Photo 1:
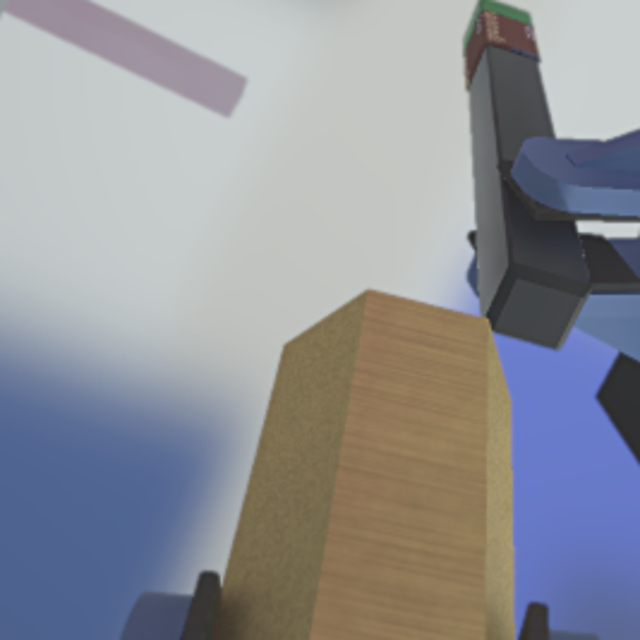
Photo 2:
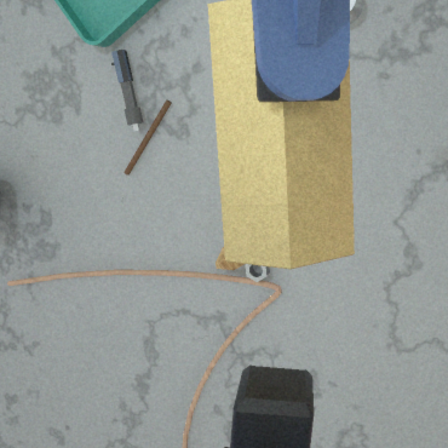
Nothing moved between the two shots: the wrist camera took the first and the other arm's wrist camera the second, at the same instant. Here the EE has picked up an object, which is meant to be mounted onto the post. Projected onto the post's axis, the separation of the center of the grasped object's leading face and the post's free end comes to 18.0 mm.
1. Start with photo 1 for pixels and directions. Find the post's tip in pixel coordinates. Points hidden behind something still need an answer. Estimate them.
(536, 314)
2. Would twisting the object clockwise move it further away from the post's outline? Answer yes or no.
No
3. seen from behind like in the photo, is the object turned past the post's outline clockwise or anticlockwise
anticlockwise
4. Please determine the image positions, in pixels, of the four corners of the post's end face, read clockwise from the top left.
(515, 275), (585, 295), (557, 351), (488, 332)
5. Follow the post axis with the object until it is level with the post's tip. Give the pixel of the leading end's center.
(405, 277)
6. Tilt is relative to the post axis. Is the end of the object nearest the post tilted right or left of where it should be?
right
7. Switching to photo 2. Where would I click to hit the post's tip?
(276, 383)
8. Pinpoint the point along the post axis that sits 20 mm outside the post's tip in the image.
(288, 268)
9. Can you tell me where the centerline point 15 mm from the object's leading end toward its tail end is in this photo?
(286, 176)
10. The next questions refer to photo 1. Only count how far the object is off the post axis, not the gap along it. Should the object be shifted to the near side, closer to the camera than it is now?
No
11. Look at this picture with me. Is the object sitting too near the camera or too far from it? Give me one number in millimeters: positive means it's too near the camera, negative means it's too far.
+7.4 mm
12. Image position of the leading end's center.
(399, 370)
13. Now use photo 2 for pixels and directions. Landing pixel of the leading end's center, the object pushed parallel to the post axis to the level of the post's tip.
(281, 331)
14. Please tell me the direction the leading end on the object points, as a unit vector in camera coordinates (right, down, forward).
[0.04, 0.99, 0.14]
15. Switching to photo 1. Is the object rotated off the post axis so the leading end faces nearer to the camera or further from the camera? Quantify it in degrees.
nearer, 7°
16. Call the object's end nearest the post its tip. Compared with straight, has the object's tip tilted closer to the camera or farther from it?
Closer to the camera.
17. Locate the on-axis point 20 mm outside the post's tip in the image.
(552, 423)
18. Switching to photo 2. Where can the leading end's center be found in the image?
(290, 248)
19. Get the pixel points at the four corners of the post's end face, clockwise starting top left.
(248, 364), (307, 369), (308, 404), (241, 399)
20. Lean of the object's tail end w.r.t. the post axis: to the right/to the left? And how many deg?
left, 8°
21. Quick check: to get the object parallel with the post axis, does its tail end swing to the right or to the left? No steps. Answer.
right
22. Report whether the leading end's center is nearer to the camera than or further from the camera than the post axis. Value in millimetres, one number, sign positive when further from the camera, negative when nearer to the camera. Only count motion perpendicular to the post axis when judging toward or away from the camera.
19.5
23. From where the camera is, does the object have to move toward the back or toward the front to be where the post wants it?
front
